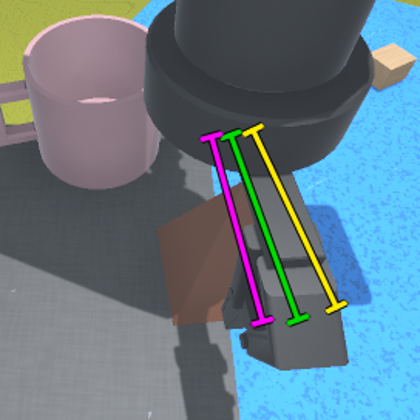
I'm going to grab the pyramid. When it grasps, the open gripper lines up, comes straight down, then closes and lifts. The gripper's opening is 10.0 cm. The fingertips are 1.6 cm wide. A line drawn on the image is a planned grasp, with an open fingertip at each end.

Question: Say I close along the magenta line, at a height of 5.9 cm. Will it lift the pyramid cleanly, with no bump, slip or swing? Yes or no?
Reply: Yes
